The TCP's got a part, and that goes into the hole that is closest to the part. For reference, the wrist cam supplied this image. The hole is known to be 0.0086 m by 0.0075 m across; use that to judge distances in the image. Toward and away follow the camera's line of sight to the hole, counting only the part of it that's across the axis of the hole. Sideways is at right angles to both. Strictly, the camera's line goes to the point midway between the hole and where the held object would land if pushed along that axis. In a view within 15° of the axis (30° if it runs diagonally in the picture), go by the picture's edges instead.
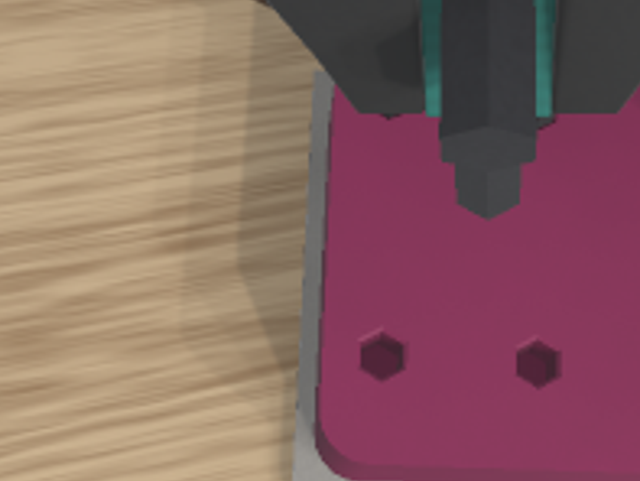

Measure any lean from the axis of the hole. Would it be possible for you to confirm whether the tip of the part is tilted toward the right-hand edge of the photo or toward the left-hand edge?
It is tilted toward the right-hand edge.
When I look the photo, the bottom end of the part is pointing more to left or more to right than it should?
right
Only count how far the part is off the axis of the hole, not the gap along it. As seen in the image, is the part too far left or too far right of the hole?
Too far right
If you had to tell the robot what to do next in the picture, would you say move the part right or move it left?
I'd say move it left.
